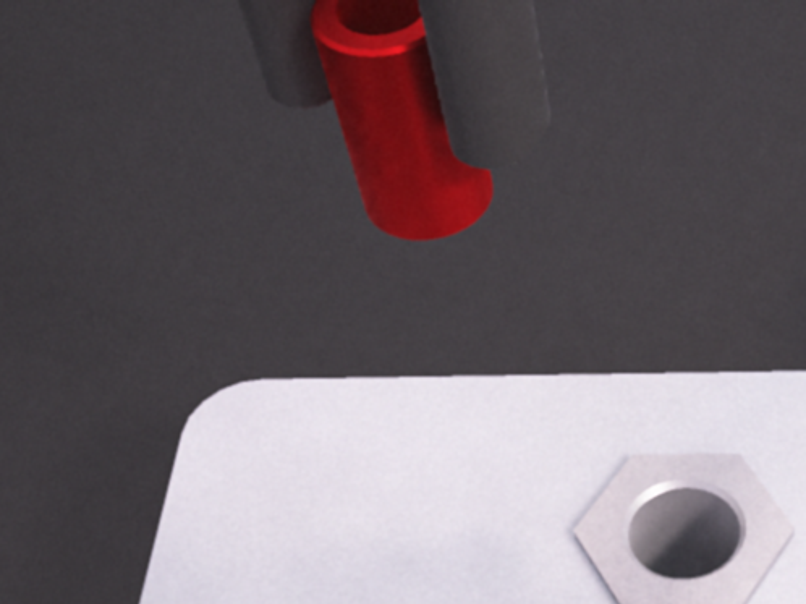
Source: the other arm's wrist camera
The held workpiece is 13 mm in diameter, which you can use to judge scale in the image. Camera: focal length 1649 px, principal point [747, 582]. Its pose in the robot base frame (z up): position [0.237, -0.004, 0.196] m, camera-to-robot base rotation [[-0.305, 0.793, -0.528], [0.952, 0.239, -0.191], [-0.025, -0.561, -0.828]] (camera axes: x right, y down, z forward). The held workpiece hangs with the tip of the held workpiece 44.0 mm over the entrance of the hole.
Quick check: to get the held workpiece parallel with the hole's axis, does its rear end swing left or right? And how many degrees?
0°
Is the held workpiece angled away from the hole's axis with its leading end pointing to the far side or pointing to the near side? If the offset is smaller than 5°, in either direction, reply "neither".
neither
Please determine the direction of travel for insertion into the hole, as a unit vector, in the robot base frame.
[0.00, 0.00, -1.00]
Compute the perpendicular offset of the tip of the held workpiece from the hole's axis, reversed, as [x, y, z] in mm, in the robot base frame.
[2.5, 25.4, 0.0]
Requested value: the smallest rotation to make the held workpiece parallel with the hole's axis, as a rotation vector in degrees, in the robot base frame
[0, 0, 0]
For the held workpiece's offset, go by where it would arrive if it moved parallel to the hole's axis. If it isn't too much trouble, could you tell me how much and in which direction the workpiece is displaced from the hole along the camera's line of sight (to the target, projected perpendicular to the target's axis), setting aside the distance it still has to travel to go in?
14.4 mm away from the camera
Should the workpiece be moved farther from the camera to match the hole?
No
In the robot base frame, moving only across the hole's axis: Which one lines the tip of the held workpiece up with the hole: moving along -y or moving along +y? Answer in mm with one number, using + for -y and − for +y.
-25.4
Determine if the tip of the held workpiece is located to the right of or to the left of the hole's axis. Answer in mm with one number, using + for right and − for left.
-21.1
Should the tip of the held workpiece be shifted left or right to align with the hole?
Right
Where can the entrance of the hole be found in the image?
[683, 529]
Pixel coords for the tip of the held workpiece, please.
[428, 194]
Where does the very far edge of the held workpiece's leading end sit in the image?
[423, 152]
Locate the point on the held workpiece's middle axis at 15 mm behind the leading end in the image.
[398, 73]
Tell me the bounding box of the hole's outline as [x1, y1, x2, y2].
[627, 484, 740, 575]
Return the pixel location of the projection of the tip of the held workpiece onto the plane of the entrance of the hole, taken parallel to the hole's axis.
[495, 465]
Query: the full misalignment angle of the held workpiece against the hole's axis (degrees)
0
